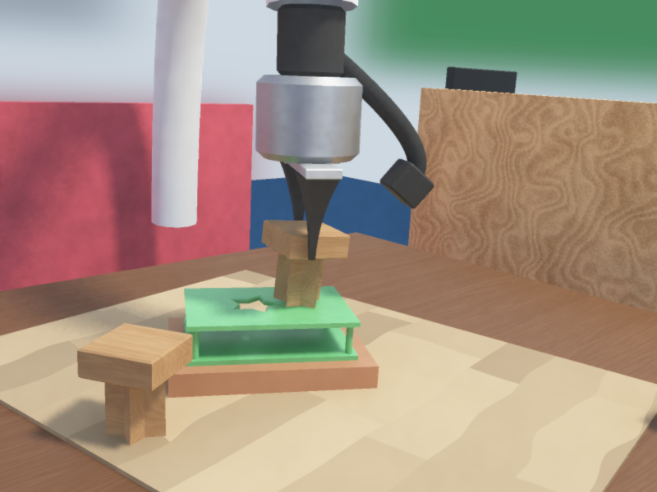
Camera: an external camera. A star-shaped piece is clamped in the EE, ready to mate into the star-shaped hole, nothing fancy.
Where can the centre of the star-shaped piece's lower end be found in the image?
(297, 301)
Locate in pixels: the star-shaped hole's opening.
(254, 303)
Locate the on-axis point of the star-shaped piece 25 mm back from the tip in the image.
(301, 267)
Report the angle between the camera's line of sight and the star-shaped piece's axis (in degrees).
72
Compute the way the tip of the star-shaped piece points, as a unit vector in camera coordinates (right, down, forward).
[-0.12, 0.97, 0.23]
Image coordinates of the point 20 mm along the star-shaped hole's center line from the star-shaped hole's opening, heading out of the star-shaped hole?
(255, 276)
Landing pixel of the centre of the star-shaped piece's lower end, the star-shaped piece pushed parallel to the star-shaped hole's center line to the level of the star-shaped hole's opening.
(297, 302)
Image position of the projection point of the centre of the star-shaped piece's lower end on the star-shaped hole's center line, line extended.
(254, 301)
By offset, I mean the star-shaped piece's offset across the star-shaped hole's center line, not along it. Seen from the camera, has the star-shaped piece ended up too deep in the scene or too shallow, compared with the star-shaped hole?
Too deep
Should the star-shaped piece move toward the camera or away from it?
toward
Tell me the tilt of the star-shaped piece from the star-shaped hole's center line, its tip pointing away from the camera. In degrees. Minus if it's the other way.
0
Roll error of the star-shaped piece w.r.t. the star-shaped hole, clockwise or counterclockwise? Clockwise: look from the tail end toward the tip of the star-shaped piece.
counterclockwise
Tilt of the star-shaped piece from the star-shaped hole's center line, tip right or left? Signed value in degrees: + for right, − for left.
-4
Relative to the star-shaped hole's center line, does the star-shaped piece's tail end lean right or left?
right
